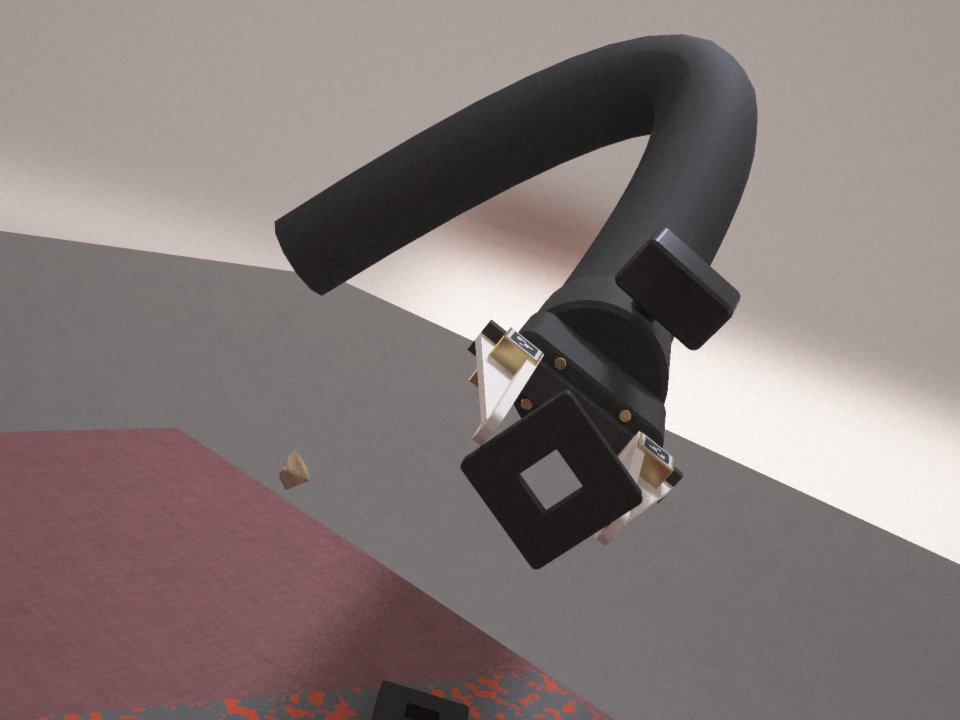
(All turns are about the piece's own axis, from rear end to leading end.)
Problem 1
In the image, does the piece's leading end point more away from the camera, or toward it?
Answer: Toward
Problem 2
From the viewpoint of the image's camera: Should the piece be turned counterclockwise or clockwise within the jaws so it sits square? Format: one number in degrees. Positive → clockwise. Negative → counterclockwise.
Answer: -16
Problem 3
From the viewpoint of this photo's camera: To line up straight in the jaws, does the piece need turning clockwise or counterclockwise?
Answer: Counterclockwise
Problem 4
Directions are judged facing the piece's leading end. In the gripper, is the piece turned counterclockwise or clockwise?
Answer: Clockwise
